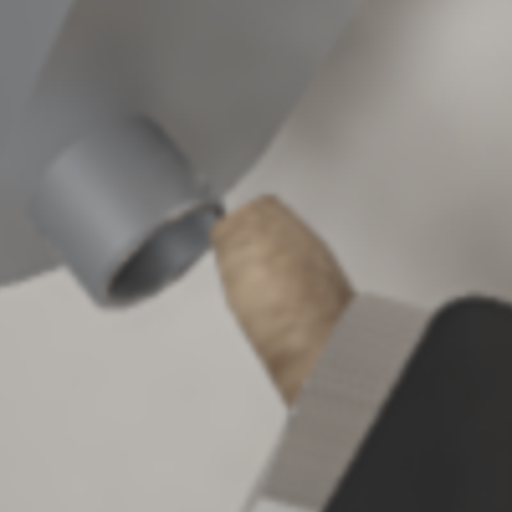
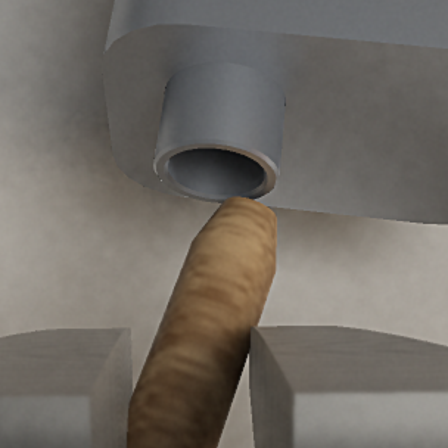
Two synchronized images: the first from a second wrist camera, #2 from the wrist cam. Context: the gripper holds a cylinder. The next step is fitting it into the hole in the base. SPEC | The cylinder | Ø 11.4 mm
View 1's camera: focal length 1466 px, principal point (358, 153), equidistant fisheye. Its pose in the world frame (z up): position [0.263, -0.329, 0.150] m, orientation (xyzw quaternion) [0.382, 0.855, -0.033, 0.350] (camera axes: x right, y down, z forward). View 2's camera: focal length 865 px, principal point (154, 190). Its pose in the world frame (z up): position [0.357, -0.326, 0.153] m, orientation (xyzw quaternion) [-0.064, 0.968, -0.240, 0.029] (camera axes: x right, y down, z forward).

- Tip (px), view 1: (242, 214)
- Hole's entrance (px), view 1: (163, 258)
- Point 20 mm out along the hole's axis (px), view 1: (291, 416)
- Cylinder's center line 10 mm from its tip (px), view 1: (293, 302)
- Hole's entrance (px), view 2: (215, 175)
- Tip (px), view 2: (249, 212)
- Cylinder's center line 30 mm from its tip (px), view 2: (171, 428)
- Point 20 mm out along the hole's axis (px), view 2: (197, 326)
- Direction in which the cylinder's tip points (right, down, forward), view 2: [0.35, -0.83, 0.44]
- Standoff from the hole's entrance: 1 mm
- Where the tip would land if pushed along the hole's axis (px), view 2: (250, 206)
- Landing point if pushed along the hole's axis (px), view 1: (236, 207)
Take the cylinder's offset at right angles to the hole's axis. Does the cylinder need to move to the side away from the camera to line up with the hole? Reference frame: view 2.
No
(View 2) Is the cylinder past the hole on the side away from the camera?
Yes
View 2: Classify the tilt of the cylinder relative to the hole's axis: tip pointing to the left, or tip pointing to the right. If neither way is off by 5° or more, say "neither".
Right
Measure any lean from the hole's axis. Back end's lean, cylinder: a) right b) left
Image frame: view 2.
b
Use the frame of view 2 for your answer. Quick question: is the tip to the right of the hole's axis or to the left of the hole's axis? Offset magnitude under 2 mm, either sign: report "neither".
Right
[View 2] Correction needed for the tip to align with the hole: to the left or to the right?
Left
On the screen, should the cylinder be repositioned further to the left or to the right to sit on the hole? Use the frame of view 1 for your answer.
It should be repositioned further to the left.
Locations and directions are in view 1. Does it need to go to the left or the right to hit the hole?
left
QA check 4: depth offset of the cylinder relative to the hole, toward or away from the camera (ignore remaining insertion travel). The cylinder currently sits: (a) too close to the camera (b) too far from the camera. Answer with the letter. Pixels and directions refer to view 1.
b
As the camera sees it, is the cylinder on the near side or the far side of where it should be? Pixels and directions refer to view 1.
the far side
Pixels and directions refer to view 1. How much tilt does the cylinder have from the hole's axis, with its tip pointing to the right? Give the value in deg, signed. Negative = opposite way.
9
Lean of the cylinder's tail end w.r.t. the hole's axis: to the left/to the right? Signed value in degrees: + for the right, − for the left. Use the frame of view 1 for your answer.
-9
